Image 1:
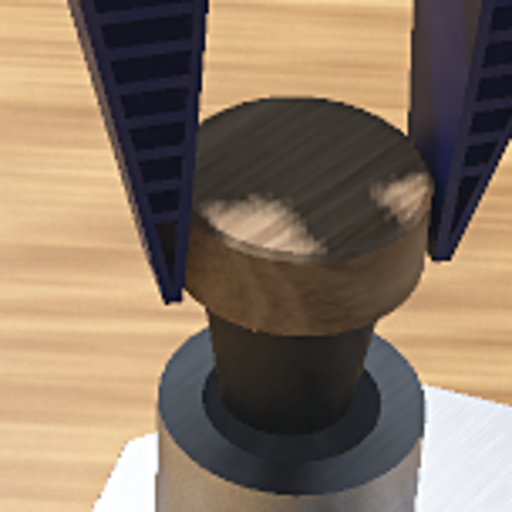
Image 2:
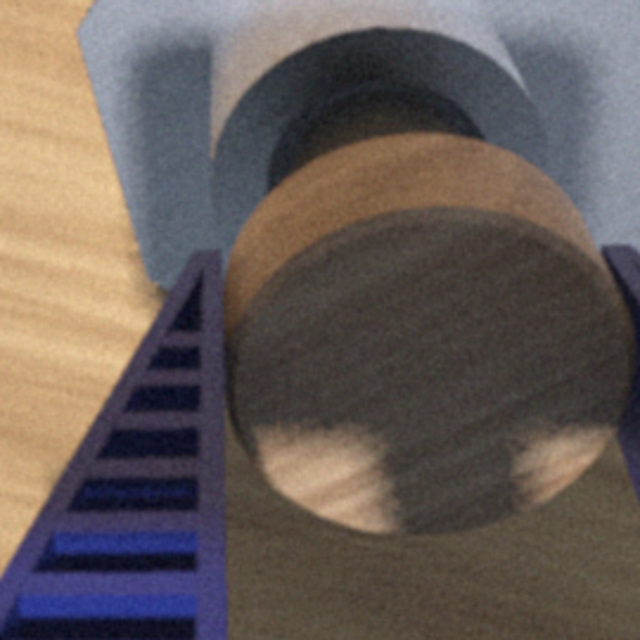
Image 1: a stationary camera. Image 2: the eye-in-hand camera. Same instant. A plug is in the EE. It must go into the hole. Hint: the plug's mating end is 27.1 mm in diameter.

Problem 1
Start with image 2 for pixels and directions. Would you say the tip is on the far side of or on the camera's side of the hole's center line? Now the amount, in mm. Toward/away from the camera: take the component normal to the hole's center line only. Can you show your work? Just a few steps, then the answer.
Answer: Image 2: tip at (377, 168), hole at (378, 182)
Image 1: tip at (286, 388), hole at (291, 398)
Let g be the gap along the axis, d the offset away from image 2's camera, and s the offset to the right in image 2
s ≈ 0.3 mm
In image 2 it looks -1.8 mm out along the axis: 0.5 g + 0.87 d = -1.8
In image 1 it looks 1.5 mm out along the axis: 0.73 g - 0.57 d + 0.38 s = 1.5
Solving: g = 0.2 mm, d = -2.2 mm
Answer: camera's side, 2.2 mm
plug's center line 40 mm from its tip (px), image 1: (299, 184)
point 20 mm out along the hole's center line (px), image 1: (298, 299)
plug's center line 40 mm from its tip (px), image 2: (426, 372)
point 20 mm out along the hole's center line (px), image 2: (399, 273)
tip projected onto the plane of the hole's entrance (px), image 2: (377, 167)
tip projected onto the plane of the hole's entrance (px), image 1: (286, 389)
